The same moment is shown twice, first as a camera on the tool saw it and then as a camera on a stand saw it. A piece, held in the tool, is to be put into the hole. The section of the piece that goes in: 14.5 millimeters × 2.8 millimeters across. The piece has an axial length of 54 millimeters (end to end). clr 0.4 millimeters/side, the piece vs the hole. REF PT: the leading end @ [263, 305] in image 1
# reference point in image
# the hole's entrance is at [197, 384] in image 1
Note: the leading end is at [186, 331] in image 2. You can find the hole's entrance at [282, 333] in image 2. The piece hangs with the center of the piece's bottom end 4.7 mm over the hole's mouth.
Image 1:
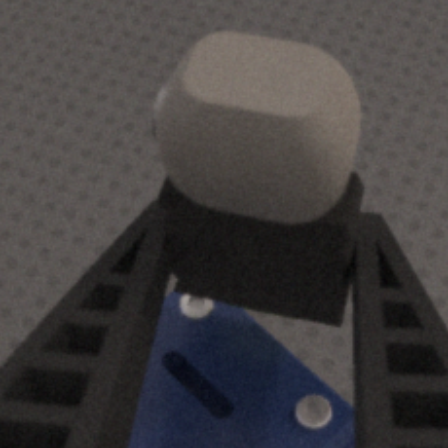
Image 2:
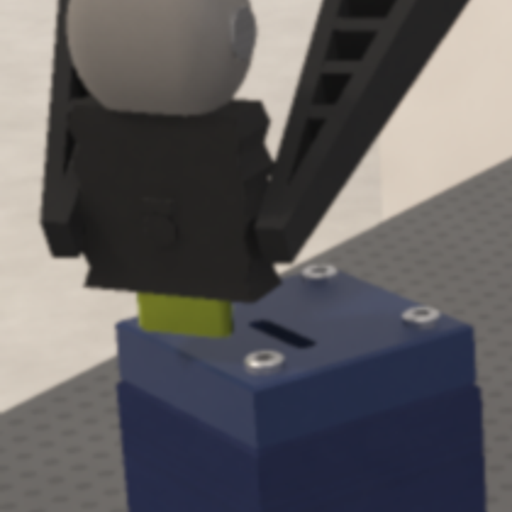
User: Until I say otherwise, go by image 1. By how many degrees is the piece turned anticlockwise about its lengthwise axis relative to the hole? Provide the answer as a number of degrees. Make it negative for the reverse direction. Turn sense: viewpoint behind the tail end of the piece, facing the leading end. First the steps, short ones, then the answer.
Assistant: Across its leading end, its midline runs from [223, 296] to [304, 313]
Matched to the hole, that would run from [235, 279] to [293, 331]
So it's rolled about 32° anticlockwise
Answer: 32
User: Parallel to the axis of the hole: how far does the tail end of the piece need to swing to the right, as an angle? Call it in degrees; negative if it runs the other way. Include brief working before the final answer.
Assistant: Leading end at [263, 305]
50 mm back along its center line: [258, 94]
If it were straight, that would be at [259, 93]
The difference has a component of 0.6 px to the left
At about 8.69 px/mm, that's 0.6 / 8.69 = 0.1 mm
Its tail end leans asin(0.1 / 50) = 0° that way
Answer: 0
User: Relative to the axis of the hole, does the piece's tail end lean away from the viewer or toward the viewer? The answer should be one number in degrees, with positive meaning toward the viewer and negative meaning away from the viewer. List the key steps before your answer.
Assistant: Leading end at [263, 305]
50 mm back along its center line: [258, 94]
If it were straight, that would be at [259, 93]
The difference has a component of 1.0 px toward the viewer
At about 6.43 px/mm, that's 1.0 / 6.43 = 0.2 mm
Its tail end leans asin(0.2 / 50) = 0° that way
Answer: 0
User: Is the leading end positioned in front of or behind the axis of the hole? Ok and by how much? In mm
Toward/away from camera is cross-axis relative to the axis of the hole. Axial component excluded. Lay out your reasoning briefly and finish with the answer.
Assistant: Image 1: leading end at [263, 305], hole at [197, 384]
Image 2: leading end at [186, 331], hole at [282, 333]
Let g be the gap along the axis, d the offset away from image 1's camera, and s the offset to the right in image 1
s ≈ 12.1 mm
In image 1 it looks 10.3 mm out along the axis: 0.41 g + 0.91 d - 0.09 s = 10.3
In image 2 it looks 1.3 mm out along the axis: 0.94 g - 0.34 d + 0.04 s = 1.3
Solving: g = 4.6 mm, d = 10.4 mm
Answer: Behind, 10.4 mm
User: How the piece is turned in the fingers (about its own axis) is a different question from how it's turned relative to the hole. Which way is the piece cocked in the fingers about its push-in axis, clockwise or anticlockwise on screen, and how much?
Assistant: clockwise, 10°
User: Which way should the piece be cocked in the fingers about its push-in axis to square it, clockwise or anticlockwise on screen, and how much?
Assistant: anticlockwise, 10°
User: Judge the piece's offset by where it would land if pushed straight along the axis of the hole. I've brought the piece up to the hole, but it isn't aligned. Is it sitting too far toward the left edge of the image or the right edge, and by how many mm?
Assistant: The right edge, 12.1 mm
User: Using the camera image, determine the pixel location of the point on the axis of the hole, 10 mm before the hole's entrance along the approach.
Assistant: [191, 357]
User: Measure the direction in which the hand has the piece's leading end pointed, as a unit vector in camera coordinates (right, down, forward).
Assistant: [-0.07, 0.57, 0.82]
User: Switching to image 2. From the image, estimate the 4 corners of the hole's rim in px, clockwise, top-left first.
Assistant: [244, 324], [264, 318], [320, 344], [300, 349]
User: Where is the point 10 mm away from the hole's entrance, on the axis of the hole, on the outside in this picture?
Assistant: [277, 269]
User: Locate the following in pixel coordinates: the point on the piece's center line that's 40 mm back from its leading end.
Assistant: [163, 55]
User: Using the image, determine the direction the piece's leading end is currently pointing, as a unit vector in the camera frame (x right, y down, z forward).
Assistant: [0.00, 0.94, 0.34]
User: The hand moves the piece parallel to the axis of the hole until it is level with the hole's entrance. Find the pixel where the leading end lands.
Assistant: [189, 362]
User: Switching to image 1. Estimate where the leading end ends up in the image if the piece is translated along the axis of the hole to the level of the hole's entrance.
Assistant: [264, 318]
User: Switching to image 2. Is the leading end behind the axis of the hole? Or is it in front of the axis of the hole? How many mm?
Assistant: In front, 8.8 mm
